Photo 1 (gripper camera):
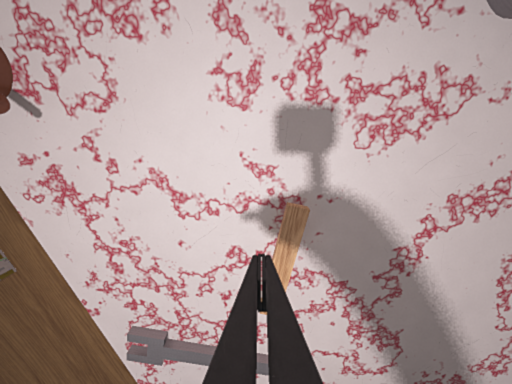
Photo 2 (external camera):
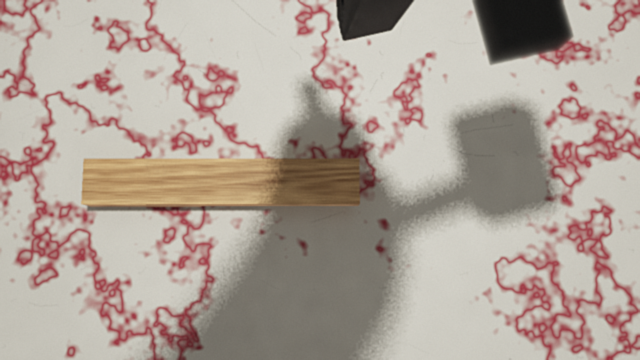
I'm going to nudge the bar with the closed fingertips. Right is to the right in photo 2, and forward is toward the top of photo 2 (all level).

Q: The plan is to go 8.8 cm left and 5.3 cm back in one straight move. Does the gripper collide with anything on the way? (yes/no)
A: no
